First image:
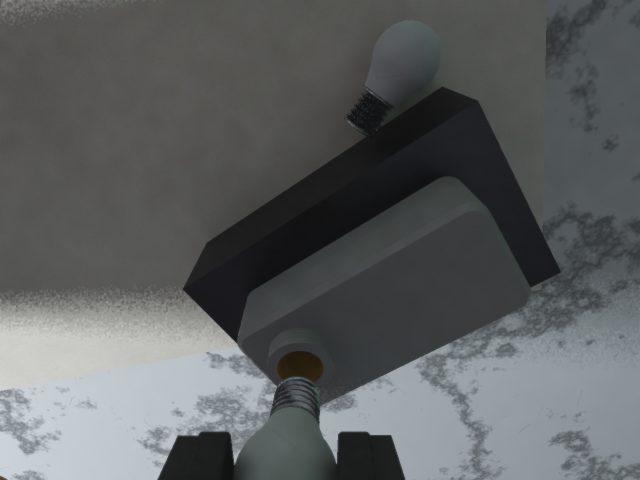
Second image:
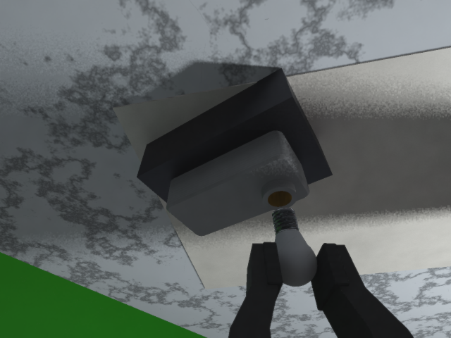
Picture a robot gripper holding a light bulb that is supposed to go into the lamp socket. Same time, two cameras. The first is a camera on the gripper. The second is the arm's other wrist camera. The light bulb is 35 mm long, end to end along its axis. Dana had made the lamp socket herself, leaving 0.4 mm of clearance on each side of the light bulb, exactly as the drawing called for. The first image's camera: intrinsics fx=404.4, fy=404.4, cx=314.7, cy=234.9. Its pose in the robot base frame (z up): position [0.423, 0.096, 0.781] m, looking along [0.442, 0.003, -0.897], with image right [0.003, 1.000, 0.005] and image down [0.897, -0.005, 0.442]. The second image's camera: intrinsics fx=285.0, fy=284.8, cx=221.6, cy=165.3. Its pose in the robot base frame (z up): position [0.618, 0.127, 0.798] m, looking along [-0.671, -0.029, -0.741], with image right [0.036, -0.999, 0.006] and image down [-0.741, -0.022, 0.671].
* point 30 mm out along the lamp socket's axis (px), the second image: (290, 249)

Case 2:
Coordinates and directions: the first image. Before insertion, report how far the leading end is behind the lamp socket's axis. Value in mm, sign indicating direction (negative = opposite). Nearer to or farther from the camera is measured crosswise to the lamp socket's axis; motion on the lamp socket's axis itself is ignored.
0.0
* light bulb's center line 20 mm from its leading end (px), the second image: (291, 251)
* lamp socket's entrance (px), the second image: (279, 199)

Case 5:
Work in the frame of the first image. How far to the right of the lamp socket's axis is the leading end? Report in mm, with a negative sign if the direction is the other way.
-0.3
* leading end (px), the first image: (298, 395)
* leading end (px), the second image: (283, 212)
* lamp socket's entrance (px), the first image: (300, 368)
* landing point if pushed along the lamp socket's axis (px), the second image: (280, 199)

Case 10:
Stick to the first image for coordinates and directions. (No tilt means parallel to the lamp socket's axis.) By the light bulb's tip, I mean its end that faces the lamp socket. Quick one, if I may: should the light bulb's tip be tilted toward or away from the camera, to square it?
Toward

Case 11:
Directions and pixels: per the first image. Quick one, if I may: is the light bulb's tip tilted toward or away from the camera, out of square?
Away
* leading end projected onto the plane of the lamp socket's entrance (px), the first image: (299, 368)
